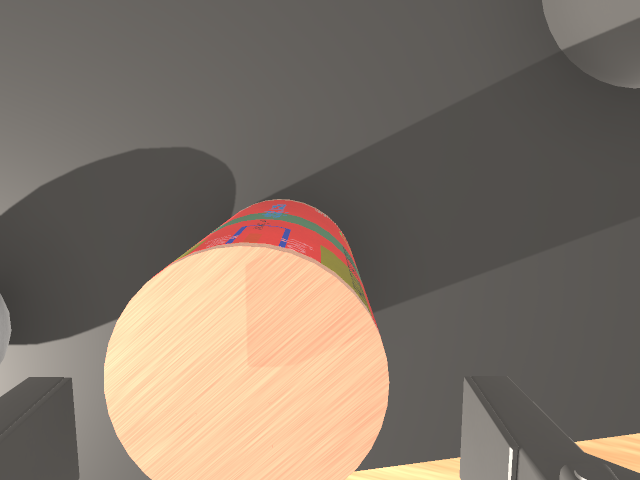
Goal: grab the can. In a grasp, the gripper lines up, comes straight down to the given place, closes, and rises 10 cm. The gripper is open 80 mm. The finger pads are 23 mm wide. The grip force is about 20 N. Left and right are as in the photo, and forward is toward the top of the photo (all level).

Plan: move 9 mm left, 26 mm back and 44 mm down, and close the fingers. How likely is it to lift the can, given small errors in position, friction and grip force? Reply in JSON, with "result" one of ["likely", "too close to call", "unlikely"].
{"result": "too close to call"}

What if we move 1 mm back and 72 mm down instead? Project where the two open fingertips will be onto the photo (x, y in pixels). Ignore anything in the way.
(170, 323) and (405, 323)

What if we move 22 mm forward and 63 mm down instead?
(158, 264) and (412, 264)

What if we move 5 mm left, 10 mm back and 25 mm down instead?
(103, 415) and (415, 415)

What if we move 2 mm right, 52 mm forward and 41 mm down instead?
(137, 171) and (435, 171)

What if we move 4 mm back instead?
(77, 444) and (460, 443)
